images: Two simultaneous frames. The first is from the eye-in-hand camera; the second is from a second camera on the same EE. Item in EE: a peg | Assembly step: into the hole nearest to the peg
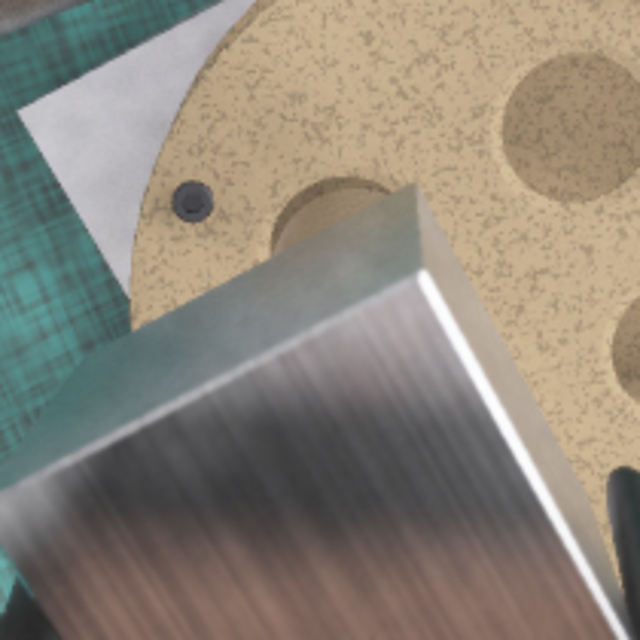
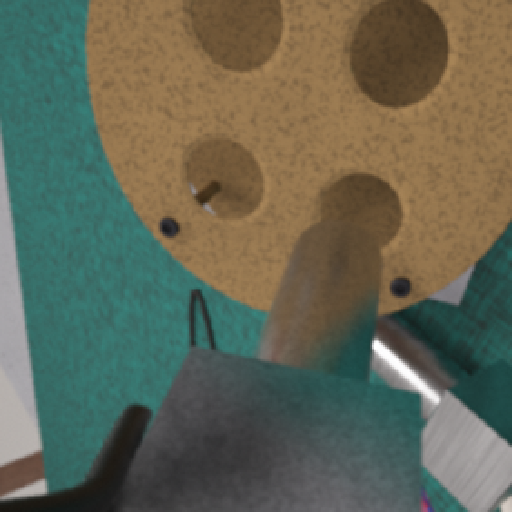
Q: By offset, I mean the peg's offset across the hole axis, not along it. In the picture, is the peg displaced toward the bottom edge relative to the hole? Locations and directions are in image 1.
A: No

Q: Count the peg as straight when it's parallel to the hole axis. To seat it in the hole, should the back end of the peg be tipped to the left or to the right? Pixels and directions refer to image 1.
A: right
